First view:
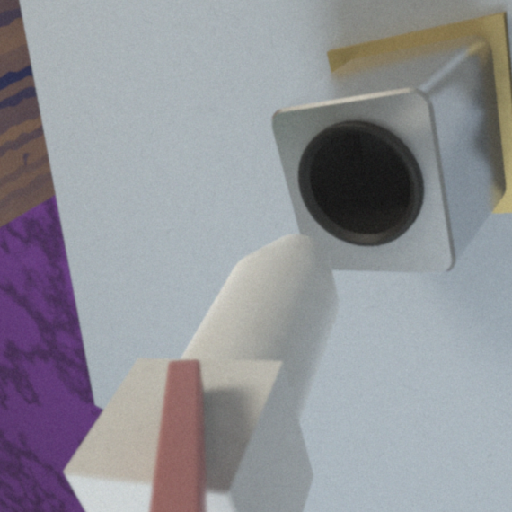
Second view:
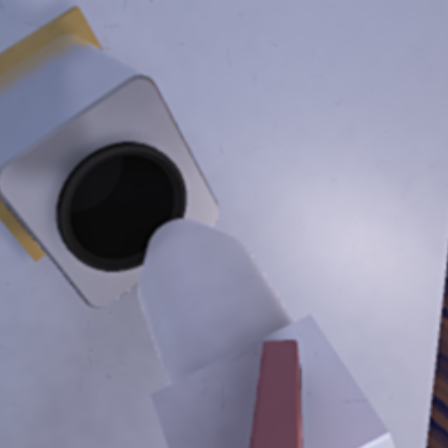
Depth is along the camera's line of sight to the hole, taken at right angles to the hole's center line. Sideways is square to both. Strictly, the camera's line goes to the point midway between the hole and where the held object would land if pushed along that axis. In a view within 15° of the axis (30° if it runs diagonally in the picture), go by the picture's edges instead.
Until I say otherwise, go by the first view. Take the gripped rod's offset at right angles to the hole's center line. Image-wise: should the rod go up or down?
Up
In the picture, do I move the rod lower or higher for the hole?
Move it higher in the picture.
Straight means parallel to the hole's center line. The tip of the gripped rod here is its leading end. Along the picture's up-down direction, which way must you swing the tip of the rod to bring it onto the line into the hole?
Downward
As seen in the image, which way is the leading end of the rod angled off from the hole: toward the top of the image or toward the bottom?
top
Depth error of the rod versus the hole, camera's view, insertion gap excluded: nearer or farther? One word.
farther
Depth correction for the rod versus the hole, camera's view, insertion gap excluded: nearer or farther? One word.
nearer
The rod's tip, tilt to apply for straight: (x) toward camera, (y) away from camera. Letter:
x
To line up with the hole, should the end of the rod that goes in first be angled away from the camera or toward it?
toward
